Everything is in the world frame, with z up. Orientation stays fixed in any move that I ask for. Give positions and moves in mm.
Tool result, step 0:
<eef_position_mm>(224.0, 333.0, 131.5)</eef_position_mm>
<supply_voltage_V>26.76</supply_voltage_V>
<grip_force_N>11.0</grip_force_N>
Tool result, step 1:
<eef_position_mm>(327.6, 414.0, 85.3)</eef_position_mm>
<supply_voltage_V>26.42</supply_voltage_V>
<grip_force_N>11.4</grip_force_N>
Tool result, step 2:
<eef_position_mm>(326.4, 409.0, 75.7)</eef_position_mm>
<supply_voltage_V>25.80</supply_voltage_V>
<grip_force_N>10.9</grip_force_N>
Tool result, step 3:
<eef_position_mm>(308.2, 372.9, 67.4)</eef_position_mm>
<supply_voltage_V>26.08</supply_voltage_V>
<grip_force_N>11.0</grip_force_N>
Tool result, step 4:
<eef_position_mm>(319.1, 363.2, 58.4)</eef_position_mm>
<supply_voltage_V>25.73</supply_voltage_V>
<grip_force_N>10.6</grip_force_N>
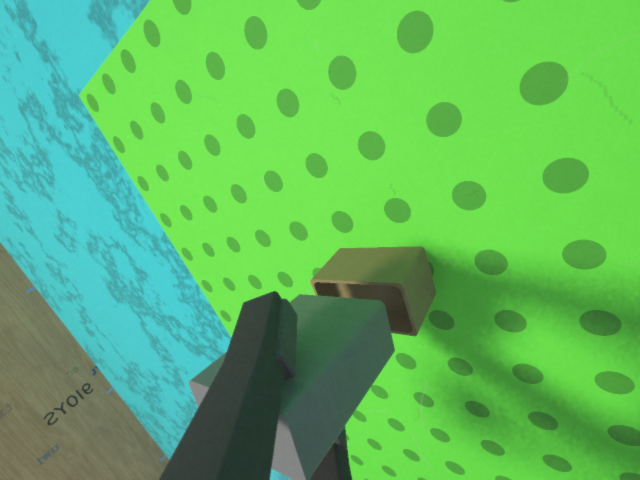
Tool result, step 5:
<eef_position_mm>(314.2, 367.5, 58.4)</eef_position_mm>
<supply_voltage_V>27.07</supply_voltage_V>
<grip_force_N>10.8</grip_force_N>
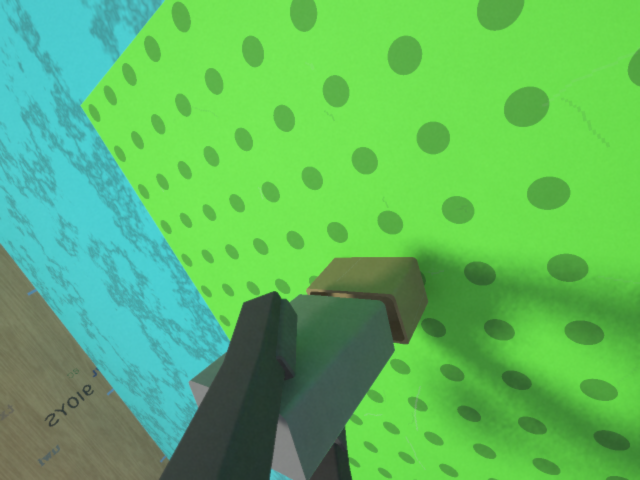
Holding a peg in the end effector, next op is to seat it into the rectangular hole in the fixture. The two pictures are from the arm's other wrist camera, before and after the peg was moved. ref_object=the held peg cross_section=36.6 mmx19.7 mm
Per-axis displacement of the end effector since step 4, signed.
(-4.9, 4.3, 0.0)

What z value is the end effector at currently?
58.4
